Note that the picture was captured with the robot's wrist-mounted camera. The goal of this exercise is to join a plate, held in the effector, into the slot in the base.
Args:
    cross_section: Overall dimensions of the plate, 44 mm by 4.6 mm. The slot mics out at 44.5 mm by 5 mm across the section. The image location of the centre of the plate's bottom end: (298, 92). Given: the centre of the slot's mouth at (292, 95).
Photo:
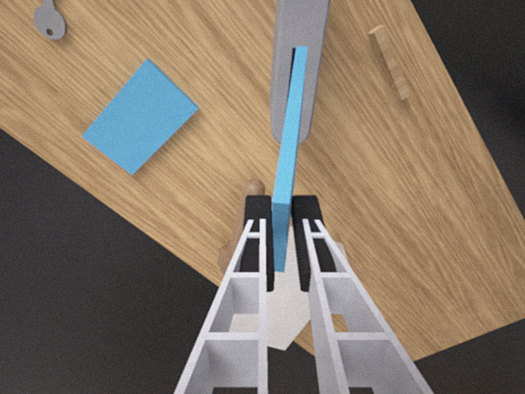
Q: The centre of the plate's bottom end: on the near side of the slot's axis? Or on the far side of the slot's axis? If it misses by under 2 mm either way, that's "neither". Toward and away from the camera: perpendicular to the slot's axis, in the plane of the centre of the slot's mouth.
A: Near side

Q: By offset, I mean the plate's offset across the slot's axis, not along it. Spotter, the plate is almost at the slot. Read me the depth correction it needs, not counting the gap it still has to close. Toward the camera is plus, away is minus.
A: -5.9 mm

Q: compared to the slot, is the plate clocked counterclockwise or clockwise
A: counterclockwise

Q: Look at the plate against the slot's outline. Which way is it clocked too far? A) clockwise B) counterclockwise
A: B

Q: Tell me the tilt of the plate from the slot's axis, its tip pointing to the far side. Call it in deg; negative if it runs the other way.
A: -16

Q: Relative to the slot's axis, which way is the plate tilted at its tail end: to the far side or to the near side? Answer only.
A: Far side

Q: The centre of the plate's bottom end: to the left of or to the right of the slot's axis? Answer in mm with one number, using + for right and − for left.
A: 2.9

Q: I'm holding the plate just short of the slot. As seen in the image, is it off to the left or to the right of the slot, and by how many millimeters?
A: To the right, 2.9 mm

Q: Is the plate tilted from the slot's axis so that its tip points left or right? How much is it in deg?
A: Right, 14 degrees

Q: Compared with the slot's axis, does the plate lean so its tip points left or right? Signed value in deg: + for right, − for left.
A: 14

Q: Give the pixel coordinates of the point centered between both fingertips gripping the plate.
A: (281, 204)

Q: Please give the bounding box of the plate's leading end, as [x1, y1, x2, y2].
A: [291, 45, 307, 129]

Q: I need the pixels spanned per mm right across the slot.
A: 2.0

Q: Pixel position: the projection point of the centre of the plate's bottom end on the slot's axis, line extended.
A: (296, 106)

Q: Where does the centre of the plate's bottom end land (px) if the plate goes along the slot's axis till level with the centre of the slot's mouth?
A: (295, 82)

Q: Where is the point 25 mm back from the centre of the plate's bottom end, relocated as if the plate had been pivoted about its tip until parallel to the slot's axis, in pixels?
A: (304, 110)

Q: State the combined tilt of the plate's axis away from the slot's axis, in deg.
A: 22 degrees
